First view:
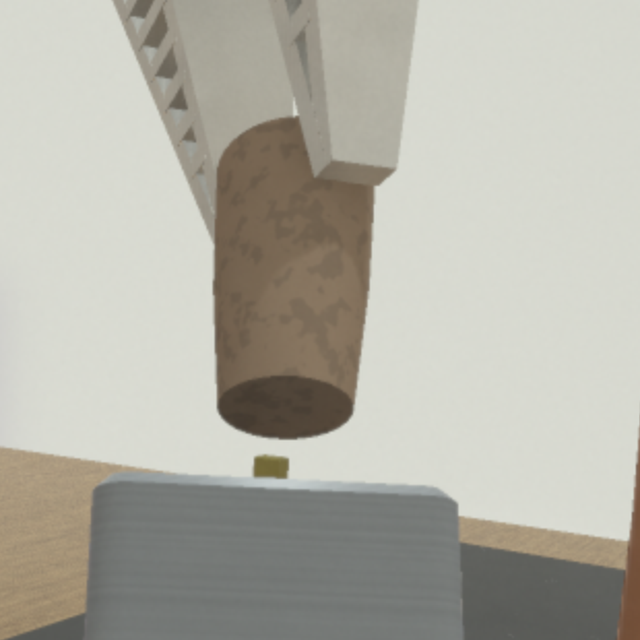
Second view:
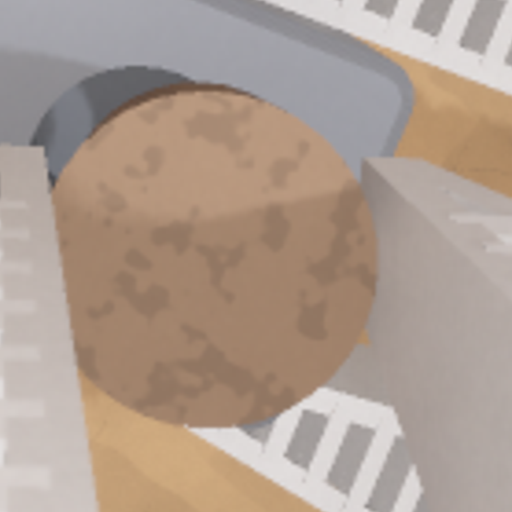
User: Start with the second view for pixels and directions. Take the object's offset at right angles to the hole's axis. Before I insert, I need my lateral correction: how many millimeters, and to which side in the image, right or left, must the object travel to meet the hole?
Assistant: 4 mm, left
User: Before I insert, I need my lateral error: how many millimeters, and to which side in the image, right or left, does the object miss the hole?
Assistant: 4 mm, right
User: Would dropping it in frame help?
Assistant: Yes
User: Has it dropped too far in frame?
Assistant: No
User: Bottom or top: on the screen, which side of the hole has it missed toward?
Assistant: top
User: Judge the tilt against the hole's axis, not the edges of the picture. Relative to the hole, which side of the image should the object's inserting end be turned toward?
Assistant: Left
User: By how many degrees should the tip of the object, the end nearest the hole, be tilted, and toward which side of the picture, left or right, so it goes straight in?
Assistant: 3° to the left
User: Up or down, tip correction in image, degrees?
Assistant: Up 4°
